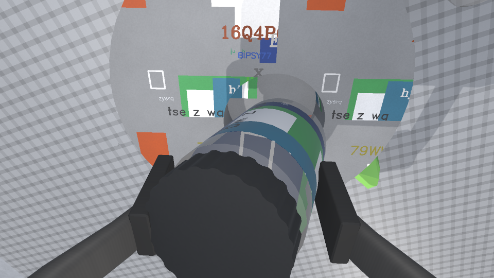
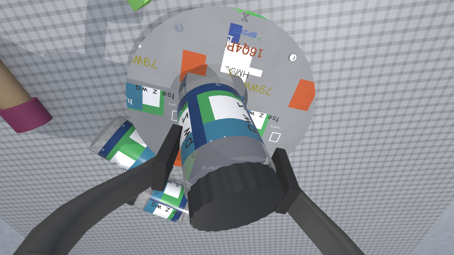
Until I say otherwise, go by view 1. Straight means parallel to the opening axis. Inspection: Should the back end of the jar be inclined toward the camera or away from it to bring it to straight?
The back end should be inclined 13° away from the camera.
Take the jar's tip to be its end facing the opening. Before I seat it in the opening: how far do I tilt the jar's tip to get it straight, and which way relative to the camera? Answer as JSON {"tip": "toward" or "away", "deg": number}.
{"tip": "toward", "deg": 13}
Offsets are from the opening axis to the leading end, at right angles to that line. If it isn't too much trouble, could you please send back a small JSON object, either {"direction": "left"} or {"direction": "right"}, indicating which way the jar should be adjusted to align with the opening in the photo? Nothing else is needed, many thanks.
{"direction": "left"}
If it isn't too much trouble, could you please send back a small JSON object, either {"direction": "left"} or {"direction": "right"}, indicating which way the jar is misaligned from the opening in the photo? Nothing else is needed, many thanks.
{"direction": "right"}
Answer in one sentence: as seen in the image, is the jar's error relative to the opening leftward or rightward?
Its error is rightward.
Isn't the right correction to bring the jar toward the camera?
Yes
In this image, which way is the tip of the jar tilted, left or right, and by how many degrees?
Right, 16 degrees
